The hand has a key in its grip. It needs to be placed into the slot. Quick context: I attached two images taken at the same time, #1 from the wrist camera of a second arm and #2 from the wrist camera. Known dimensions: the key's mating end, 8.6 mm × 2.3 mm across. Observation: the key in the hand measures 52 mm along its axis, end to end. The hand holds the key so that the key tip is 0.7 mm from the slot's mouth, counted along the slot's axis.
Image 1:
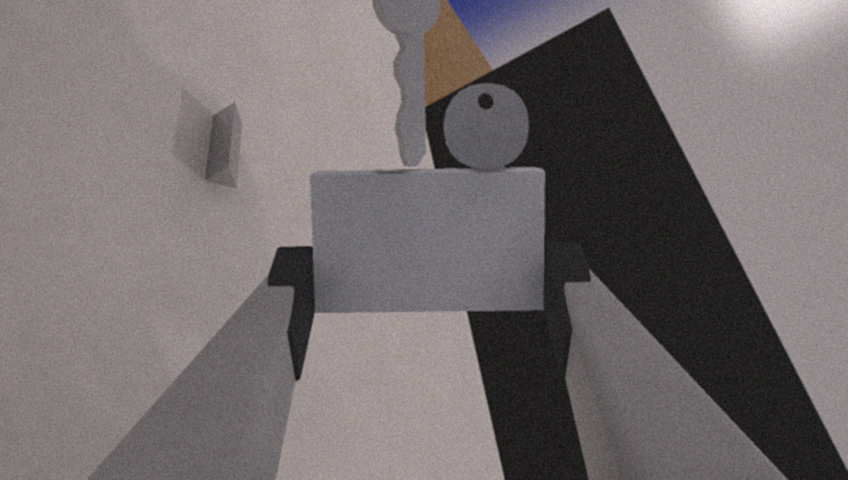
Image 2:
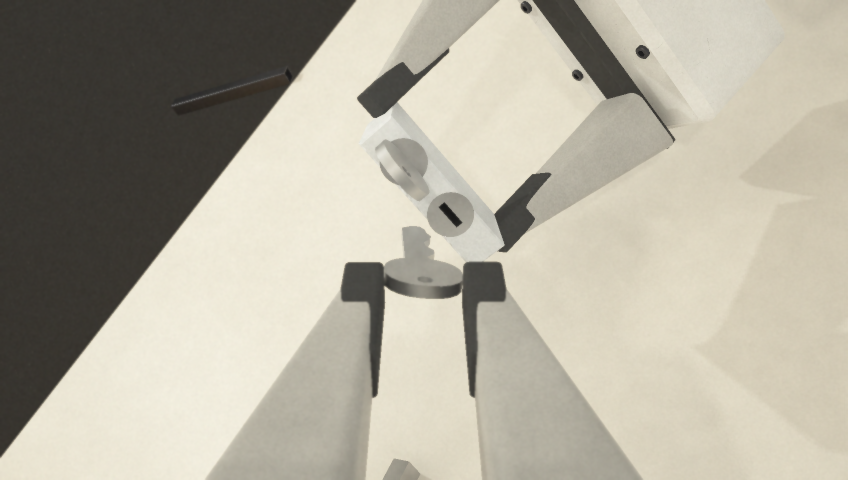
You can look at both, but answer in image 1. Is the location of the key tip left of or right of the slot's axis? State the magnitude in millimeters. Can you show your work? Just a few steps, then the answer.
Tip at (410, 166), slot at (394, 170)
Gap along the axis ≈ 0.7 mm
Pushed straight in, it lands at (410, 168)
Its miss has a component of 16.5 px right
Scale that way ≈ 4.02 px/mm
Offset = 16.5 / 4.02 = 4.1 mm
Final answer: 4.1 mm right
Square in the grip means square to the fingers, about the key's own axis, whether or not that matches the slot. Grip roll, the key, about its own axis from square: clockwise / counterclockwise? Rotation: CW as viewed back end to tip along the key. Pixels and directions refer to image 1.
clockwise
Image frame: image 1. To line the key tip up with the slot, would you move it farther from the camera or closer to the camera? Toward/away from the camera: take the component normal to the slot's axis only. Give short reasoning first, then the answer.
Image 1: tip at (410, 166), slot at (394, 170)
Image 2: tip at (415, 229), slot at (450, 214)
Let g be the gap along the axis, d the offset away from image 1's camera, and s the offset to the right in image 1
s ≈ 4.1 mm
In image 1 it looks 0.9 mm out along the axis: 1.0 g + 0.02 d = 0.9
In image 2 it looks -11.5 mm across the axis (right is positive): -0.82 d - 0.57 s = -11.5
Solving: g = 0.7 mm, d = 11.2 mm
Final answer: closer
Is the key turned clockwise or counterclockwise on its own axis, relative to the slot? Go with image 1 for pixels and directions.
counterclockwise
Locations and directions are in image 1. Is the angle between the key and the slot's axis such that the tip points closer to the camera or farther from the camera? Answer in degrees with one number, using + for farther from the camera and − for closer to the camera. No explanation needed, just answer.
+4
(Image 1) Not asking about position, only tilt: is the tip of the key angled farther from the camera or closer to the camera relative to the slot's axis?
farther
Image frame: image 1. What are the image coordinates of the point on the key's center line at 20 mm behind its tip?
(409, 86)
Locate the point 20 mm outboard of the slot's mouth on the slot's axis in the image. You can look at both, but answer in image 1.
(392, 84)
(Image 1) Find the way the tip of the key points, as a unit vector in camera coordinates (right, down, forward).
[0.02, 0.98, 0.21]
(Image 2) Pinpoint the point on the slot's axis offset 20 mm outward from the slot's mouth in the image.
(453, 236)
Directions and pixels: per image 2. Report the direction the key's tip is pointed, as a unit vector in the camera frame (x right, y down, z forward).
[-0.06, -0.30, 0.95]
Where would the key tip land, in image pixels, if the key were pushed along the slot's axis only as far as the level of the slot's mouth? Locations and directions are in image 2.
(415, 228)
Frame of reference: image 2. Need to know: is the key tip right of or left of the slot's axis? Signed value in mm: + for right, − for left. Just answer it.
-11.2
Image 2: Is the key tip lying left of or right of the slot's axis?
left
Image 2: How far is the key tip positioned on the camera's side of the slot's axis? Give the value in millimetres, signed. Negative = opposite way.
-4.1
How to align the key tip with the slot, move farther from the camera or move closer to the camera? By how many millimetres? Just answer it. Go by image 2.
4.1 mm closer
